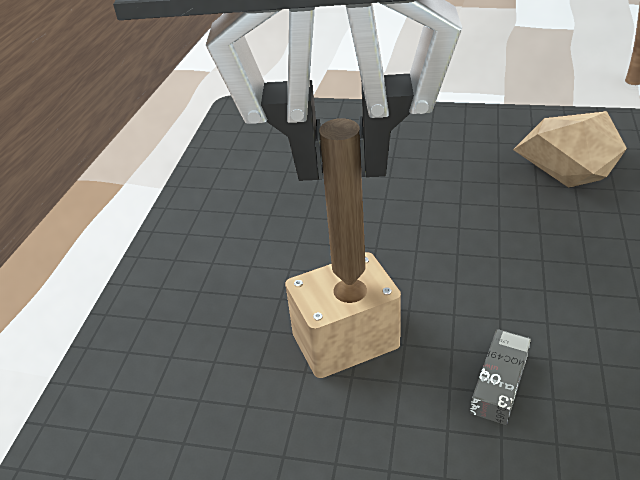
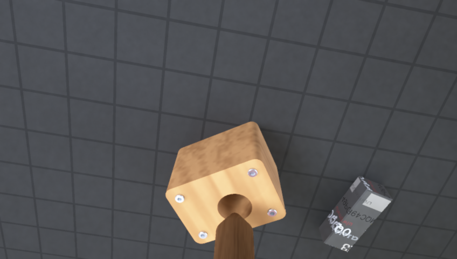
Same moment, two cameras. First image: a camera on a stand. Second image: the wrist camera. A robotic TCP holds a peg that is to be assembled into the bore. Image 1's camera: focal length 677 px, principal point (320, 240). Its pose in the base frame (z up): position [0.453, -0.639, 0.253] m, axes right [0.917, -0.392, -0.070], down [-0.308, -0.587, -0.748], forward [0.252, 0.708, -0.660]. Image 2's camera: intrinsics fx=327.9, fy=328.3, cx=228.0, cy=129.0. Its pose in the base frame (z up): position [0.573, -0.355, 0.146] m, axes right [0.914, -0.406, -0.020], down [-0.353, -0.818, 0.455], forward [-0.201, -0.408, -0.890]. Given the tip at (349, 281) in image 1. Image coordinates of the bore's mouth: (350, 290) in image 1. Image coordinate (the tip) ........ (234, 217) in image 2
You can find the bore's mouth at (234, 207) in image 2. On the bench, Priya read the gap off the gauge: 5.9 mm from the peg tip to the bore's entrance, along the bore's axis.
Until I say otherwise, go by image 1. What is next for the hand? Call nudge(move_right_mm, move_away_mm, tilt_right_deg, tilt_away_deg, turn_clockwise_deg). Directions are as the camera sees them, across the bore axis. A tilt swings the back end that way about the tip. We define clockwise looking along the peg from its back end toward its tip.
nudge(0.0, 0.0, 0, 0, 0)
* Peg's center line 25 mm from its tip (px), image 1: (346, 239)
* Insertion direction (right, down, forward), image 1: [0.07, 0.75, 0.66]
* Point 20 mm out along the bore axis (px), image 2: (234, 242)
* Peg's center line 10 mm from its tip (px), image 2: (234, 234)
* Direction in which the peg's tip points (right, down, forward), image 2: [0.03, -0.46, 0.89]
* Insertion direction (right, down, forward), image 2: [0.02, -0.45, 0.89]
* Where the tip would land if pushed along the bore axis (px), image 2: (234, 207)
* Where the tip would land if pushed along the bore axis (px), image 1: (350, 290)
